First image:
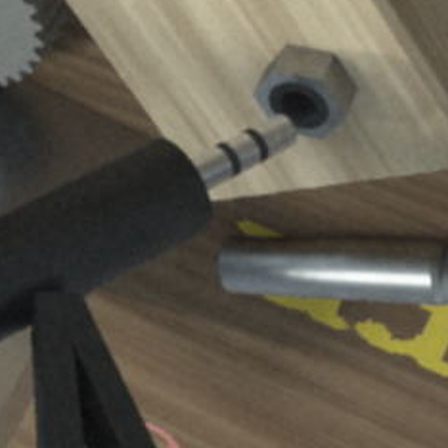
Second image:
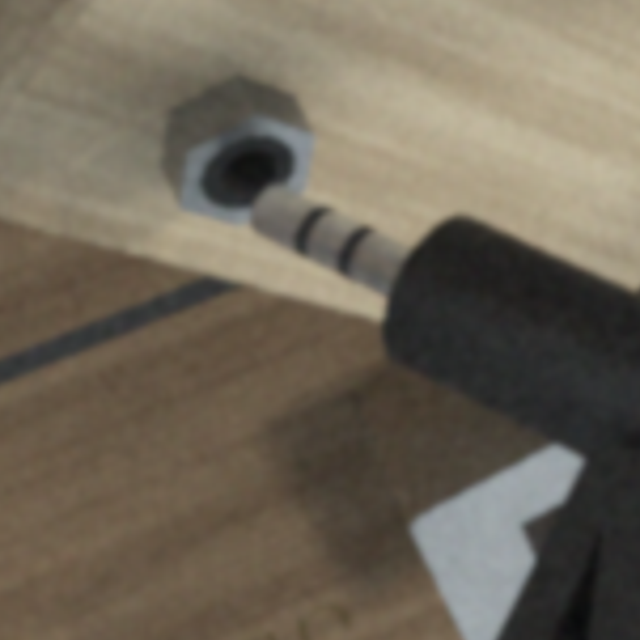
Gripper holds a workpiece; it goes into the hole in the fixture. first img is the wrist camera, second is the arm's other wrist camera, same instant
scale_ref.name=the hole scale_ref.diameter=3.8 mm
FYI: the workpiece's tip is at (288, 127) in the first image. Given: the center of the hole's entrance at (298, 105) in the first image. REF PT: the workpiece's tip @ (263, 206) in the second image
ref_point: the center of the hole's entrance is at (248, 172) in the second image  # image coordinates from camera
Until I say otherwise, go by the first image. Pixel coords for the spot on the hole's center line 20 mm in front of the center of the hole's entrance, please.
(232, 247)

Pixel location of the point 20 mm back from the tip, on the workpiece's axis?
(128, 211)

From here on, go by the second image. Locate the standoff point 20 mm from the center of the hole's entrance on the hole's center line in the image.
(351, 391)

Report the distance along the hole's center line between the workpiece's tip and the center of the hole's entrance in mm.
3.4 mm

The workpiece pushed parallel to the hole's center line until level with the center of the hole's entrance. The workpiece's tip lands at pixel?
(247, 172)

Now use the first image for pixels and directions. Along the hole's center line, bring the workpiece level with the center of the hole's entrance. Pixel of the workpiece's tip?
(299, 105)

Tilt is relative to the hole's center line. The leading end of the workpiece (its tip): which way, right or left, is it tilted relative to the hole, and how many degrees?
Right, 30°

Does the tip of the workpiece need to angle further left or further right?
Further left

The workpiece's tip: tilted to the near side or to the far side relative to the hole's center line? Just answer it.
near side

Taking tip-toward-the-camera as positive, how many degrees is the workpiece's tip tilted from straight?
4 degrees

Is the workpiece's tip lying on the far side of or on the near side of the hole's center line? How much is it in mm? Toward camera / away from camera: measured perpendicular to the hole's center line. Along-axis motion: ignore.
0.0 mm
